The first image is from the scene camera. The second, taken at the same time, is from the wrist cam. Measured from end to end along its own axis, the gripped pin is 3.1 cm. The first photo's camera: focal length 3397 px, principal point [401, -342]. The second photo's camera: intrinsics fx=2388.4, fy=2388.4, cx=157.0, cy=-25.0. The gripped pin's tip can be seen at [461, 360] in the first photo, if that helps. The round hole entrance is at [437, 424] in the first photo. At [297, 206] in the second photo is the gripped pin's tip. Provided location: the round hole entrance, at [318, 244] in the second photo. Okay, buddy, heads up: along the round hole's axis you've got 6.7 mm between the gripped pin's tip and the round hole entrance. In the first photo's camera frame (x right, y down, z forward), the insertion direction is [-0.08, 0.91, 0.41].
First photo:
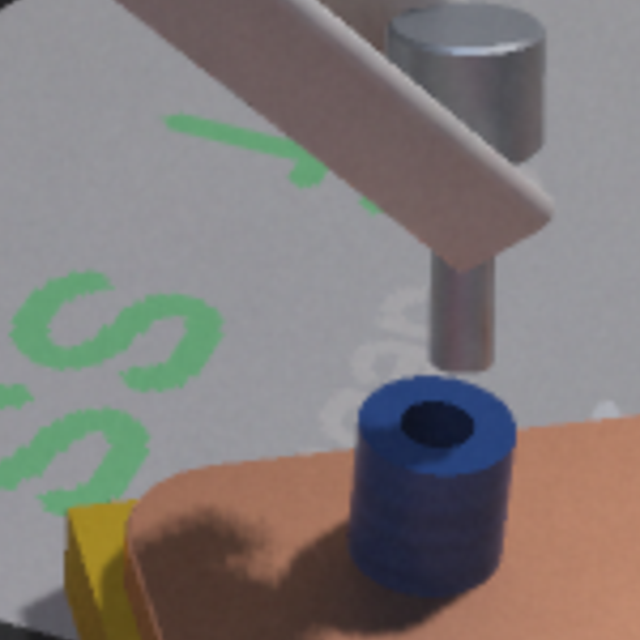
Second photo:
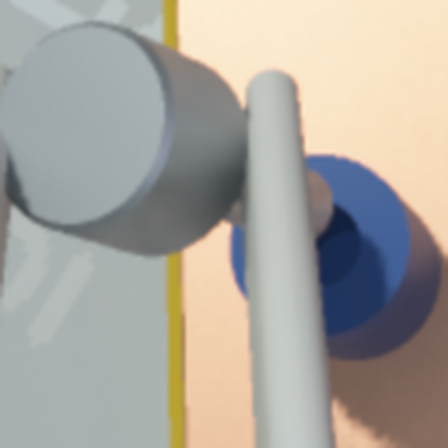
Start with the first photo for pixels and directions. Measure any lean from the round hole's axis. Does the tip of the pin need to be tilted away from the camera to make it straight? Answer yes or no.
yes
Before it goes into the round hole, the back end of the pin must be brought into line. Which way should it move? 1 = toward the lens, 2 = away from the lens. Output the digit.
1
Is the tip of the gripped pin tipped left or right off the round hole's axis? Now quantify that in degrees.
Right, 5°
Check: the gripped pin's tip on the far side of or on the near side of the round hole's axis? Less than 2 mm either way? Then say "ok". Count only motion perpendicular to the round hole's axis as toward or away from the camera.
ok
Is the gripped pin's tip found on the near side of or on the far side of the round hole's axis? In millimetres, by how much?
Far side, 0.5 mm
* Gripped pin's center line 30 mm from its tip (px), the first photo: [466, 36]
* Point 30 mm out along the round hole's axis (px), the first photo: [467, 138]
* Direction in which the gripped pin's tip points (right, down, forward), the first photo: [-0.01, 0.98, 0.20]
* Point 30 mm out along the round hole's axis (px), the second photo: [214, 161]
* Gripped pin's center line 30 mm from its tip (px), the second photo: [86, 127]
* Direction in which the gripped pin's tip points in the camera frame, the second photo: [0.50, 0.25, 0.83]
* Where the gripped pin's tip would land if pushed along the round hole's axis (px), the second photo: [318, 223]
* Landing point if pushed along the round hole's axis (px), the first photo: [454, 422]
